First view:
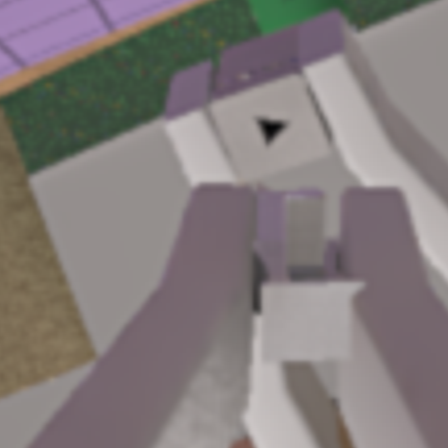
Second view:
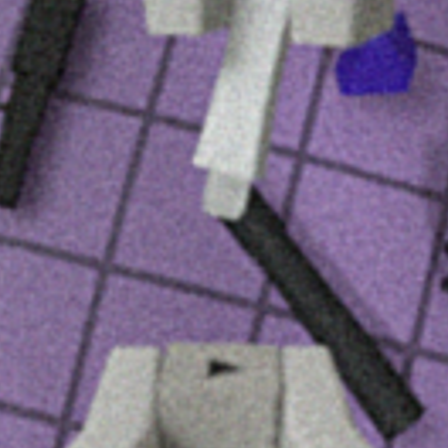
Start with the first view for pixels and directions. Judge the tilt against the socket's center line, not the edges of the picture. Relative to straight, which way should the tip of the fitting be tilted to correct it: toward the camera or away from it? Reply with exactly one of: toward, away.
toward
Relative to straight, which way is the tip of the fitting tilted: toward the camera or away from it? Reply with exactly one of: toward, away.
away
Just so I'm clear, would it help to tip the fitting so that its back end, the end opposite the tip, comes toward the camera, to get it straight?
No
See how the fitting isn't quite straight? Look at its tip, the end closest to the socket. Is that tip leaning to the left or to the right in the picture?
Left
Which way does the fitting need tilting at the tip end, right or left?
Right
